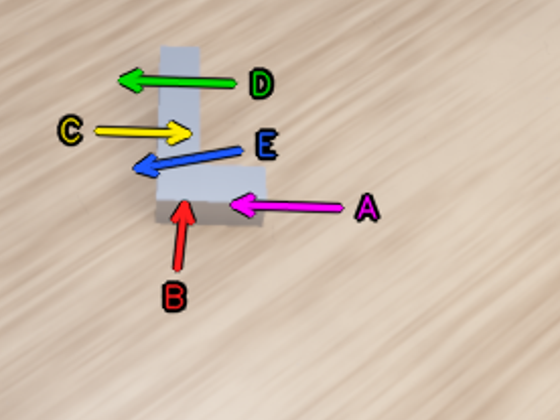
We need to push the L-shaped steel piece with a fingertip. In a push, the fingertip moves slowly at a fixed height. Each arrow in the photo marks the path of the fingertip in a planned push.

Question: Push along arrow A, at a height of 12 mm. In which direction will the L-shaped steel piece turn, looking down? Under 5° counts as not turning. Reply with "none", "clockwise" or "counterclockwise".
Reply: clockwise
